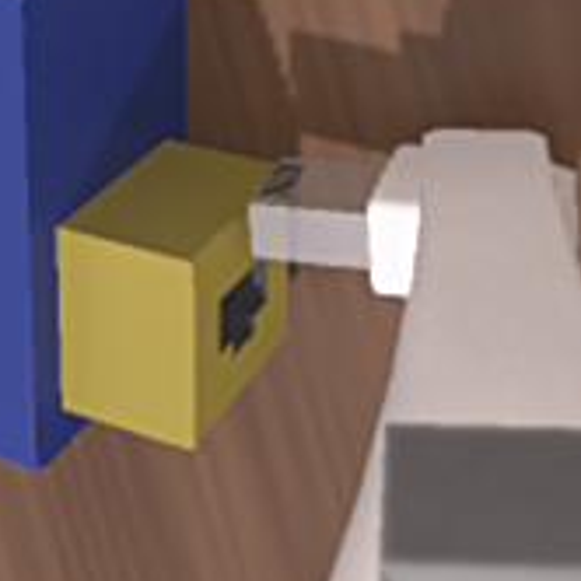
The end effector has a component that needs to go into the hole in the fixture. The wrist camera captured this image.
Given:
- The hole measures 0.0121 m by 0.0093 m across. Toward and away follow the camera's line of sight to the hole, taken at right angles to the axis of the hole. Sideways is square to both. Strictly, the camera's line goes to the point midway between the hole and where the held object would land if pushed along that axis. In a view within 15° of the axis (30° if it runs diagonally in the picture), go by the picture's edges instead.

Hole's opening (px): (243, 301)
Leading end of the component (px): (266, 204)
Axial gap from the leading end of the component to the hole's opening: 1 mm
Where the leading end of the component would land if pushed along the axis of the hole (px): (257, 202)
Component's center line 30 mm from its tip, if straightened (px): (502, 261)

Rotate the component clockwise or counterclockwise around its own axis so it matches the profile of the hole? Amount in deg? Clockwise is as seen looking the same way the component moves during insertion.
Clockwise, 1 degree

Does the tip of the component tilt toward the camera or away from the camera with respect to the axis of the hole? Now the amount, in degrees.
Toward, 5 degrees

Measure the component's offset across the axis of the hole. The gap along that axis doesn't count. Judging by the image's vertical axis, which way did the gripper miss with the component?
Up

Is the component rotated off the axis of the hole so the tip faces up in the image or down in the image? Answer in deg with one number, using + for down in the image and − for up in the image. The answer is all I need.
8

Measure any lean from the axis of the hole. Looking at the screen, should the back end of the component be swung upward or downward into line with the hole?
downward
